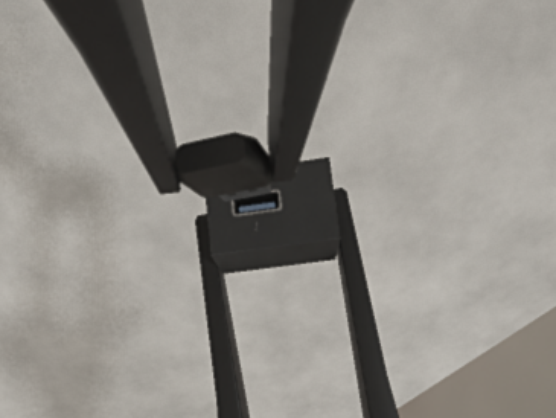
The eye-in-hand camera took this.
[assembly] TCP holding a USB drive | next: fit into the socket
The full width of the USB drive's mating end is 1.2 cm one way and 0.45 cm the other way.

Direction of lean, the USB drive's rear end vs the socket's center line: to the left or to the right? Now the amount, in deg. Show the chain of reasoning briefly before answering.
Tip at (247, 188)
30 mm back along its center line: (210, 154)
If it were straight, that would be at (232, 135)
The difference has a component of 26.1 px to the left
At about 5.04 px/mm, that's 26.1 / 5.04 = 5.2 mm
Its rear end leans asin(5.2 / 30) = 10° that way, so its tip points to the right
So: 10° left

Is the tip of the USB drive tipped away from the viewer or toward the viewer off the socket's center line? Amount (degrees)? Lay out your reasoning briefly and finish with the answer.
Tip at (247, 188)
30 mm back along its center line: (210, 154)
If it were straight, that would be at (232, 135)
The difference has a component of 11.4 px toward the viewer
At about 4.74 px/mm, that's 11.4 / 4.74 = 2.4 mm
Its rear end leans asin(2.4 / 30) = 5° that way, so its tip points away from the viewer
So: 5° away

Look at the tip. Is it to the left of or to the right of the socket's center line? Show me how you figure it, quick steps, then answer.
Tip at (247, 188), socket at (256, 203)
Gap along the axis ≈ 12.3 mm
Pushed straight in, it lands at (251, 204)
Its miss has a component of 5.4 px to the left
Scale that way ≈ 3.73 px/mm
Offset = 5.4 / 3.73 = 1.4 mm
So: Left

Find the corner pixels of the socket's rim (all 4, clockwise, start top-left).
(233, 197), (278, 191), (280, 208), (234, 214)

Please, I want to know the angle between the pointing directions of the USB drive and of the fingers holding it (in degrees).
17

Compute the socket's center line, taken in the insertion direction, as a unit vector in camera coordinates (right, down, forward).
[0.13, 0.13, 0.98]

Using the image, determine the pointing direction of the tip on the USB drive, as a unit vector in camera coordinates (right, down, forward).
[0.28, 0.01, 0.96]

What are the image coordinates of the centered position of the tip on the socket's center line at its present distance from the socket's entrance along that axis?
(252, 186)
